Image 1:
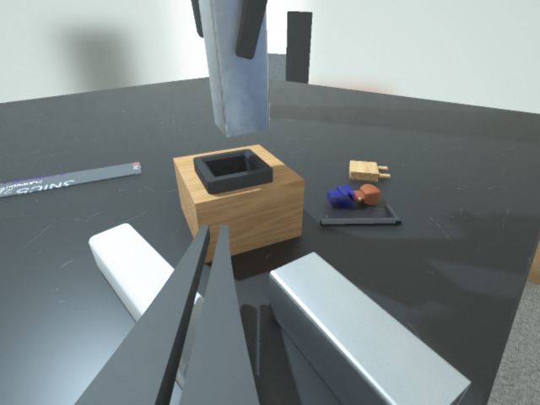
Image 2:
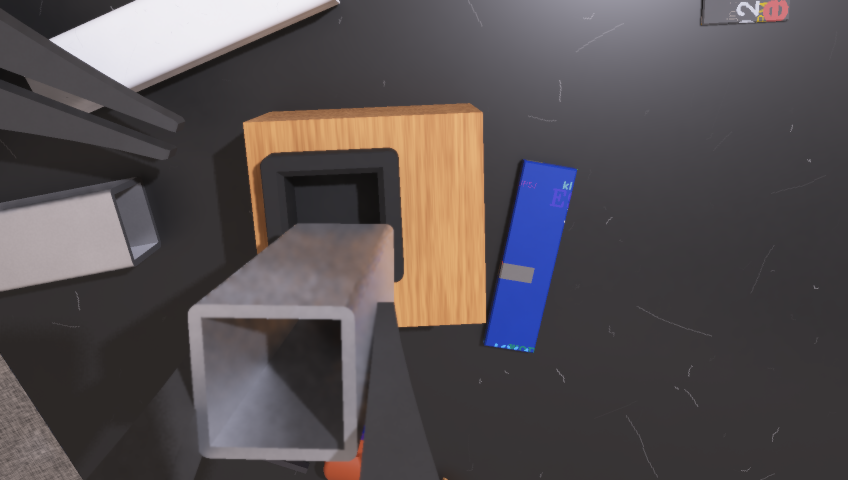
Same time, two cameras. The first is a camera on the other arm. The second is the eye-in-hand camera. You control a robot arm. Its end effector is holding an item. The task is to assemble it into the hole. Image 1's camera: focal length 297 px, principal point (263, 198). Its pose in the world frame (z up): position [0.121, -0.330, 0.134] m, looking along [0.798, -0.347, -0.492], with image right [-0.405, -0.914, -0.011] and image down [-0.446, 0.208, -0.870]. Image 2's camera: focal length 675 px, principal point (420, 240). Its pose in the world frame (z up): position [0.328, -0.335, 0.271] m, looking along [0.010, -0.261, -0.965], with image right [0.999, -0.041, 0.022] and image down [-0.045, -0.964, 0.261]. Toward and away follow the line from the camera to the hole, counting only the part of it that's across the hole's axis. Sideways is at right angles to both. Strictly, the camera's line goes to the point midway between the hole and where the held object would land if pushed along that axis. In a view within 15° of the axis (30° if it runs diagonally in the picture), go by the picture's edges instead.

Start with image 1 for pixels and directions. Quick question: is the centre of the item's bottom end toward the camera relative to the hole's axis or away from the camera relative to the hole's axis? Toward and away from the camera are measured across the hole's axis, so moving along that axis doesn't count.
Away
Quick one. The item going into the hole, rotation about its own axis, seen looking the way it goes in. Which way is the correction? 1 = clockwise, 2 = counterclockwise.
2
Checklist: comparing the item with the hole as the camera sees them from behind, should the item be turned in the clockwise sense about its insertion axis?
No
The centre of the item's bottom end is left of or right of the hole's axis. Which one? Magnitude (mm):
Right, 8.5 mm
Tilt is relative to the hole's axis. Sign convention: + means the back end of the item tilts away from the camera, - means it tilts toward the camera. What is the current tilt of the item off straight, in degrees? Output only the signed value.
-5
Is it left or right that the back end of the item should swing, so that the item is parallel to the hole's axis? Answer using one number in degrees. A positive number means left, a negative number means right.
-2
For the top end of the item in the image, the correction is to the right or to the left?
right
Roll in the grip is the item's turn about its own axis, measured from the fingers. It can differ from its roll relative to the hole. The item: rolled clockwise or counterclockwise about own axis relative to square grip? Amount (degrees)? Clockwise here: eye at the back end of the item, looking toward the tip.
0°
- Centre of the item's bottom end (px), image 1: (241, 125)
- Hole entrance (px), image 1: (231, 163)
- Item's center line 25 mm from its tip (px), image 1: (238, 86)
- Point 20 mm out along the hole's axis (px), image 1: (229, 134)
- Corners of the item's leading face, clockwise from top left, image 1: (214, 122), (255, 115), (271, 129), (226, 137)
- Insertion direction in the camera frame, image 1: [0.01, 0.87, 0.49]
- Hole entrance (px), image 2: (333, 221)
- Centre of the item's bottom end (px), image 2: (343, 273)
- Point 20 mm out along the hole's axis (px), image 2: (326, 237)
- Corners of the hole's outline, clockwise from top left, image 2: (282, 177), (377, 173), (382, 263), (291, 267)
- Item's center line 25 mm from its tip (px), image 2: (328, 297)
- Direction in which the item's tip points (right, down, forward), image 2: [0.05, -0.20, 0.98]
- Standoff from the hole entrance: 23.4 mm
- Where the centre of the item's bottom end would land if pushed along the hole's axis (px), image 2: (349, 251)
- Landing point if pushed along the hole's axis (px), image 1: (243, 158)
